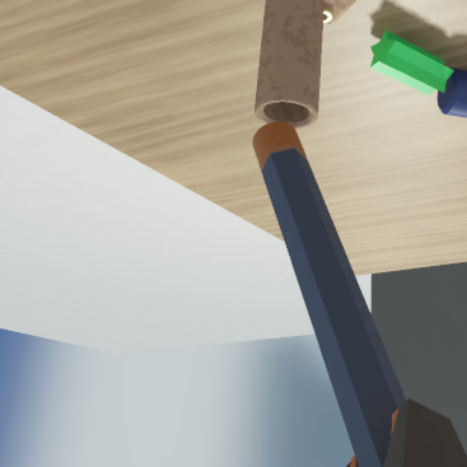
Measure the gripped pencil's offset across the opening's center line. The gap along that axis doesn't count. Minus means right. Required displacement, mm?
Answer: -2.5 mm

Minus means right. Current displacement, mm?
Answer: 2.5 mm

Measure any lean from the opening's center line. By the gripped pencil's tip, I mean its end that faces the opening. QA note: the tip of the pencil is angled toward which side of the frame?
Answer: Left

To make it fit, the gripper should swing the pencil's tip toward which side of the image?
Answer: Right

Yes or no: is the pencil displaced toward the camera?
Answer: Yes

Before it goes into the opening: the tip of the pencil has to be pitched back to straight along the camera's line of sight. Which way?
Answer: Toward the lens

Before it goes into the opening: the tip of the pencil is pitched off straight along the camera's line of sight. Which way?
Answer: Away from the lens
